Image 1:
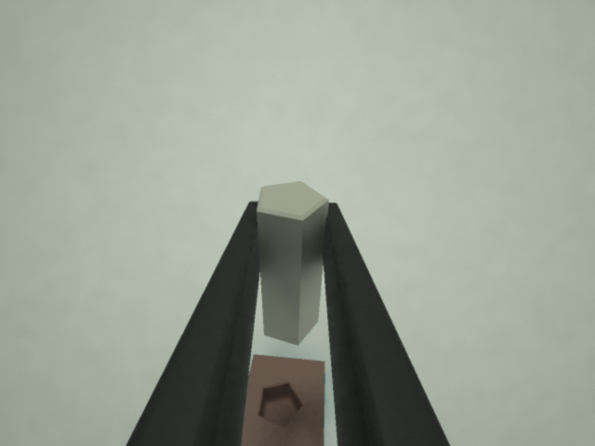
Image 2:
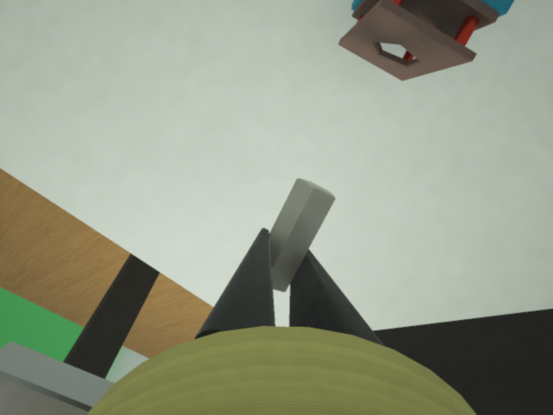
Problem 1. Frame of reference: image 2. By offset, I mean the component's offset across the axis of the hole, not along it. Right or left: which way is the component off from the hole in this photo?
It's off to the left.
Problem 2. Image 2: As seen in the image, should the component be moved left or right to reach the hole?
Right
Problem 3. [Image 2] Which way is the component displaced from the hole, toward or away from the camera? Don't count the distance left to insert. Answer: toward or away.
toward
